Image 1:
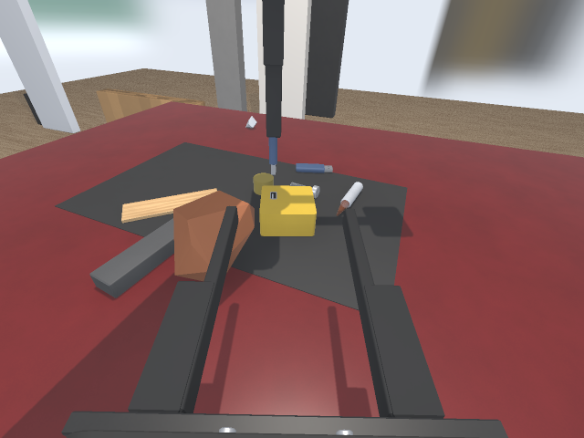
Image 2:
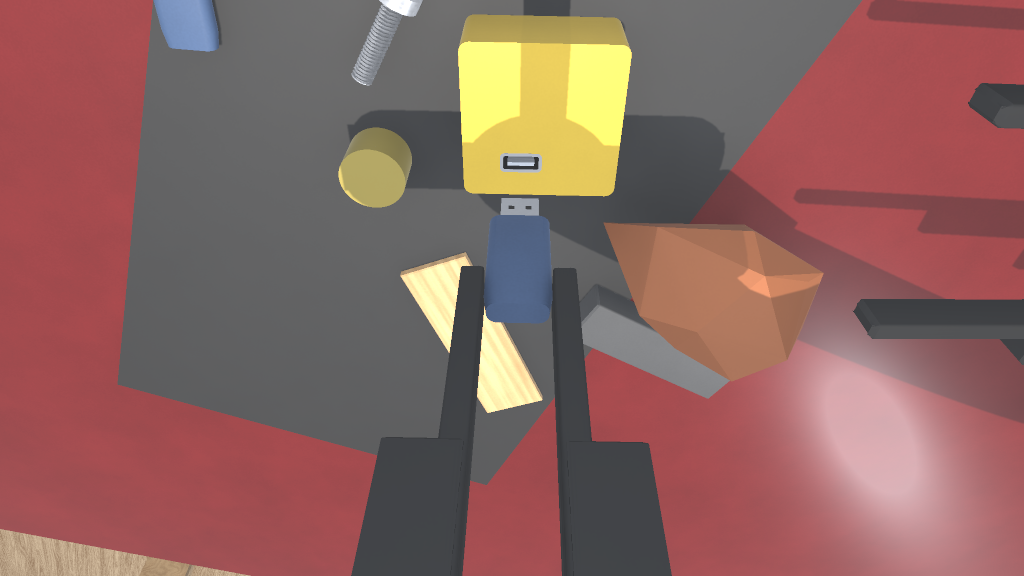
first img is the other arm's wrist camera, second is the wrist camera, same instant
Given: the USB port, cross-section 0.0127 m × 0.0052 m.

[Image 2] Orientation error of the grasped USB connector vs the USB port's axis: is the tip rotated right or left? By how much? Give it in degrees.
0°
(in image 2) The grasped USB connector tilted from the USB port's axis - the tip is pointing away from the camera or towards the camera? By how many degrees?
0°
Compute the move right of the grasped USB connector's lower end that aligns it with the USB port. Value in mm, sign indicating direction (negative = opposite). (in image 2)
0.0
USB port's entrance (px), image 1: (273, 195)
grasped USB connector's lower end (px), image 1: (273, 172)
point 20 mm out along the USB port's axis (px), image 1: (273, 178)
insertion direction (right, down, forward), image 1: [-0.03, 0.81, 0.58]
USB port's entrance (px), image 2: (520, 162)
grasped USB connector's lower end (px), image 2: (520, 203)
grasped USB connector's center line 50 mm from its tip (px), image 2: (517, 306)
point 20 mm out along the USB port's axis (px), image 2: (520, 192)
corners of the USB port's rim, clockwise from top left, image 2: (503, 156), (538, 156), (538, 169), (503, 169)
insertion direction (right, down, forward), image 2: [0.01, -0.64, 0.77]
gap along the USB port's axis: 27.0 mm
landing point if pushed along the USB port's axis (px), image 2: (520, 162)
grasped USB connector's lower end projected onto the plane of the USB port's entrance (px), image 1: (273, 195)
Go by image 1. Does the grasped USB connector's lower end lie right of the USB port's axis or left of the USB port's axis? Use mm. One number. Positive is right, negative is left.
0.1
